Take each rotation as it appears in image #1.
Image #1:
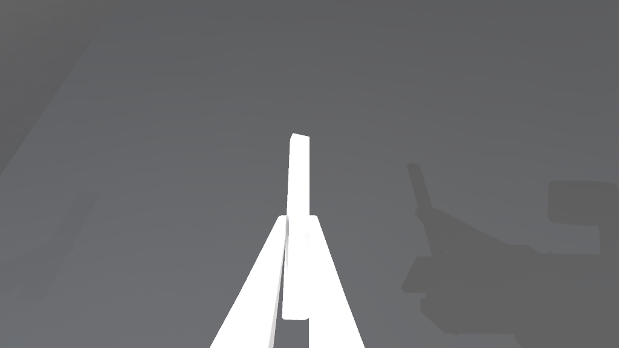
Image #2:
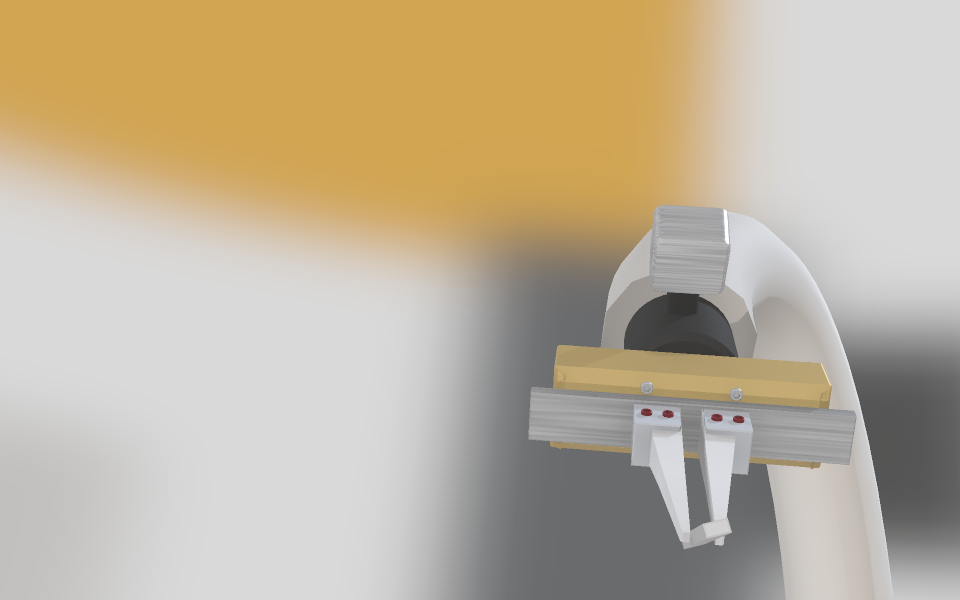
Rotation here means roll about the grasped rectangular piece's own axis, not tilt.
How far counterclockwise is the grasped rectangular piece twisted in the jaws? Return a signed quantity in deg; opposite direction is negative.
-19
